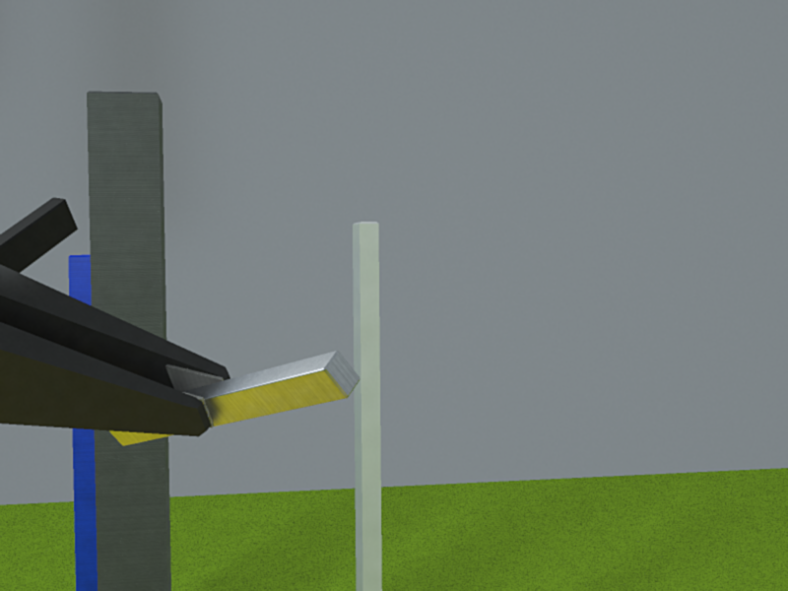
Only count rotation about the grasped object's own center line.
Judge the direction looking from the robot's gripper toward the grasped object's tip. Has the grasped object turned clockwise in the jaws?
yes

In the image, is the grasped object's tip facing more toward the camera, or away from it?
toward
